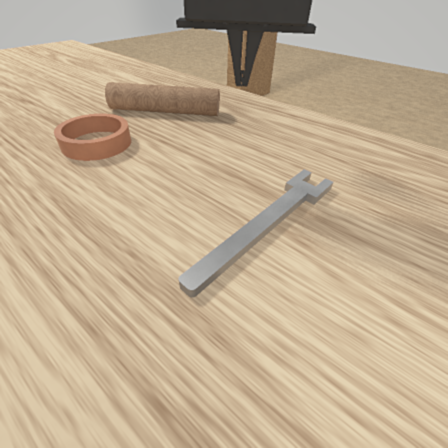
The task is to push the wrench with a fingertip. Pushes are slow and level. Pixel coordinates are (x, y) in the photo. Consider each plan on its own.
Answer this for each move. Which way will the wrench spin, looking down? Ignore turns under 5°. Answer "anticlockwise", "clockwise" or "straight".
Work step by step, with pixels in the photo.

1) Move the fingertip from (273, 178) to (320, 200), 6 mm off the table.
Center of mass: (270, 217)
Looking along the push, its line passes 59 mm left of the center of mass.
Pushing on the left turns it clockwise.
Answer: clockwise

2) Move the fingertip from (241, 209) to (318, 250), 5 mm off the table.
Center of mass: (270, 217)
Looking along the push, its line passes 9 mm right of the center of mass.
Pushing on the right turns it counterclockwise.
Answer: anticlockwise

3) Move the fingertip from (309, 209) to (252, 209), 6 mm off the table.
Center of mass: (270, 217)
Looking along the push, its line passes 11 mm right of the center of mass.
Pushing on the right turns it counterclockwise.
Answer: anticlockwise

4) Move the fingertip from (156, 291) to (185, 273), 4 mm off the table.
Center of mass: (270, 217)
Looking along the push, its line passes 3 mm right of the center of mass.
That leaves almost no lever to turn it.
Answer: straight

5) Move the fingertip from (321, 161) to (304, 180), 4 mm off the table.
Center of mass: (270, 217)
The line of the push goes through the center of mass.
That leaves almost no lever to turn it.
Answer: straight

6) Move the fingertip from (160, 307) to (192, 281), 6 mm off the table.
Center of mass: (270, 217)
The line of the push goes through the center of mass.
That leaves almost no lever to turn it.
Answer: straight
